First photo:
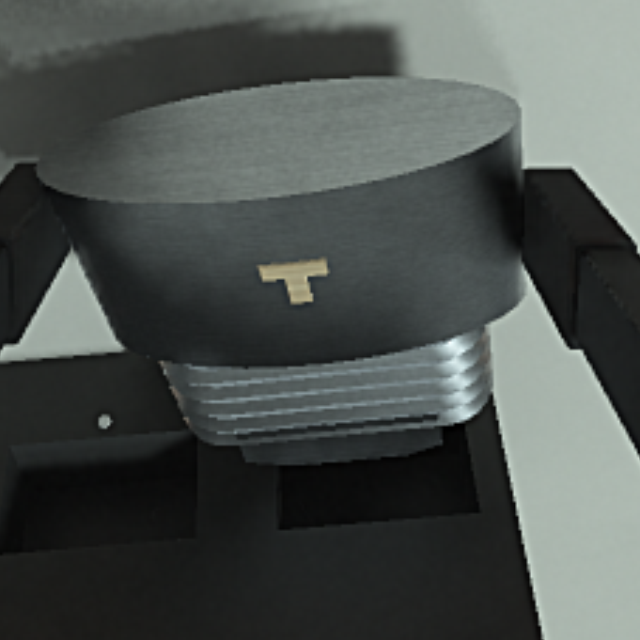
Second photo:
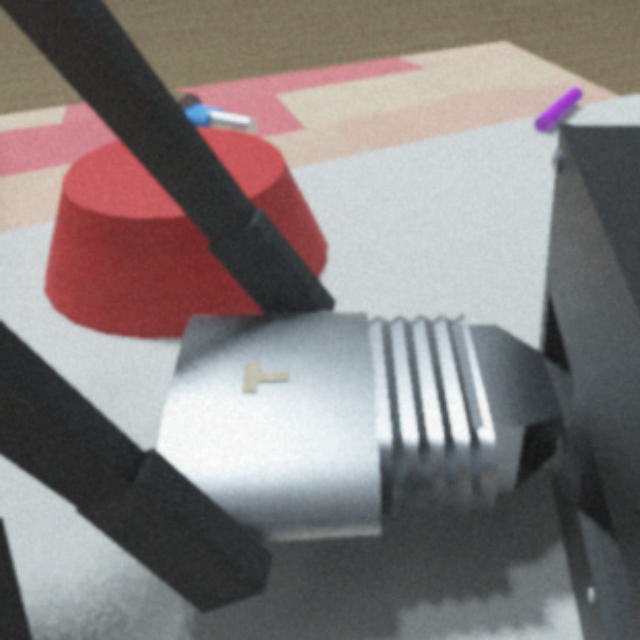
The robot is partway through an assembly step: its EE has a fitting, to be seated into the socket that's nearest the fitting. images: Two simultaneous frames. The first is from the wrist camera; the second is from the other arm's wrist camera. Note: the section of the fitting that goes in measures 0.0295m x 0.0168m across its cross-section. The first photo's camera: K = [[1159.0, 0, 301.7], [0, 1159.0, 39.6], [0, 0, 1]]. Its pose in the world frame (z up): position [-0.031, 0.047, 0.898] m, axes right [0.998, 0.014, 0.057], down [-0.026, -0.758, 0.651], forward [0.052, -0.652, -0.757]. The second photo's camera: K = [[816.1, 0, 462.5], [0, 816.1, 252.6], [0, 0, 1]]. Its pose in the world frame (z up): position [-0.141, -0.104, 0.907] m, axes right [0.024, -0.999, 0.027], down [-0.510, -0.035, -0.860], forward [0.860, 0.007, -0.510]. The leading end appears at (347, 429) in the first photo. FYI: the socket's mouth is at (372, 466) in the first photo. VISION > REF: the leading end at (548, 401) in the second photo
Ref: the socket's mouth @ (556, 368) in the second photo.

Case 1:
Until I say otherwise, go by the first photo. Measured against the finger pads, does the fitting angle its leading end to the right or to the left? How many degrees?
right, 9°

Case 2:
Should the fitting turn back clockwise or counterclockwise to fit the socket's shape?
counterclockwise

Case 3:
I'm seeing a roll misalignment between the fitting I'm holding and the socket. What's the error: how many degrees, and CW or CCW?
2° CW

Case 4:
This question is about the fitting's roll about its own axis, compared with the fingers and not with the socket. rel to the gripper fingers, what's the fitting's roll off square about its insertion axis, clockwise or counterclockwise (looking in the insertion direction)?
counterclockwise

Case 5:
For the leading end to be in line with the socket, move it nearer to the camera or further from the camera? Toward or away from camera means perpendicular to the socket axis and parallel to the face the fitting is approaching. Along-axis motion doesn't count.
nearer

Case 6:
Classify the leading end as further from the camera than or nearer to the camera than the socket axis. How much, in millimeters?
further, 5.5 mm

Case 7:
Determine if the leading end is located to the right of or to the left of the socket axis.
left

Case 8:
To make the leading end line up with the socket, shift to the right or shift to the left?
right

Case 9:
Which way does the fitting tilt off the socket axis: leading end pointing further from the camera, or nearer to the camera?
further

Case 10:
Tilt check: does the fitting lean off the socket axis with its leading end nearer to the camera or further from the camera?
further
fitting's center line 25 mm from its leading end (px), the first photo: (326, 345)
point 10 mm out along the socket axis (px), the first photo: (371, 432)
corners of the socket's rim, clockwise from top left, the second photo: (548, 287), (574, 383), (565, 457), (542, 356)
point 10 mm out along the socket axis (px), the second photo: (506, 369)
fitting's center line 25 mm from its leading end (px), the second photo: (423, 406)
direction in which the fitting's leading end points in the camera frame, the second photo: [0.99, -0.01, 0.16]
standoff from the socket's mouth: 1.8 mm
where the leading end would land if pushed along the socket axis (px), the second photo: (556, 401)
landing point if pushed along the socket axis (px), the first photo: (348, 435)

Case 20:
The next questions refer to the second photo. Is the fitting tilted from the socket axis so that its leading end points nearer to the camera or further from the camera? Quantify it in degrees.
further, 5°

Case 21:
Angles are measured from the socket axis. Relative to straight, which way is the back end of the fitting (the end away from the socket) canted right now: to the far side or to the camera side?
Camera side
